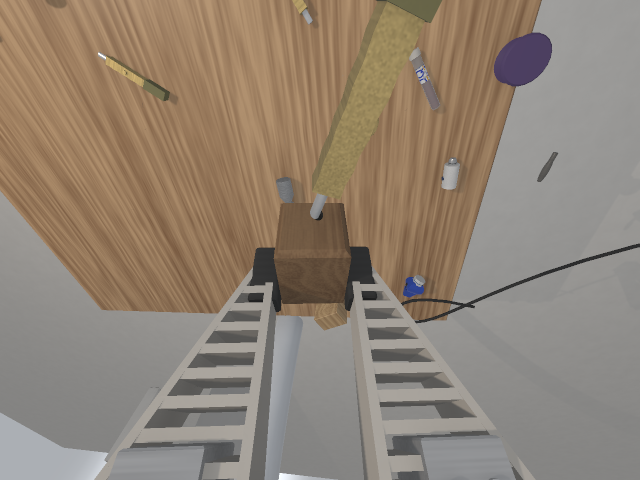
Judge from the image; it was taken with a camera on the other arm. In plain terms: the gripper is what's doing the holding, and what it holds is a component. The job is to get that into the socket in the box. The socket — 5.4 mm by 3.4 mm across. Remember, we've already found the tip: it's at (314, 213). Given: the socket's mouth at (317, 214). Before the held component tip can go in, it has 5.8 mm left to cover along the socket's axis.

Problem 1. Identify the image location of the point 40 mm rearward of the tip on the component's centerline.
(381, 56)

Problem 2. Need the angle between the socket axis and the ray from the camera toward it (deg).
48°

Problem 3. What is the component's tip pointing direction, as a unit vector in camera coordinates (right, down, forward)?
[-0.33, 0.69, 0.64]

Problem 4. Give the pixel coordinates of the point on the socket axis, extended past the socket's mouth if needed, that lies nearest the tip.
(318, 200)

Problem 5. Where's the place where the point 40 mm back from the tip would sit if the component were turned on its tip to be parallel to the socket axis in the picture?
(314, 43)

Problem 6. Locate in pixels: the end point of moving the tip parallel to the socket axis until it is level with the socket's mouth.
(314, 227)

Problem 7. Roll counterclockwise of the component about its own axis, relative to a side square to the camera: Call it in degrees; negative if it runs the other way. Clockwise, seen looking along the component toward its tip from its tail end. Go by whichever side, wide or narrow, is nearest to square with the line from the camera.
+15

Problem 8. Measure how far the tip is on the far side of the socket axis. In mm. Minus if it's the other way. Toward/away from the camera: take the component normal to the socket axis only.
-6.0

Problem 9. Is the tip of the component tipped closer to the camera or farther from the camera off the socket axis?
closer

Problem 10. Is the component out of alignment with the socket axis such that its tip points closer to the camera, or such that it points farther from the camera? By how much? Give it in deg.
closer, 4°

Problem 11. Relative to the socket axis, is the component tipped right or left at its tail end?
right
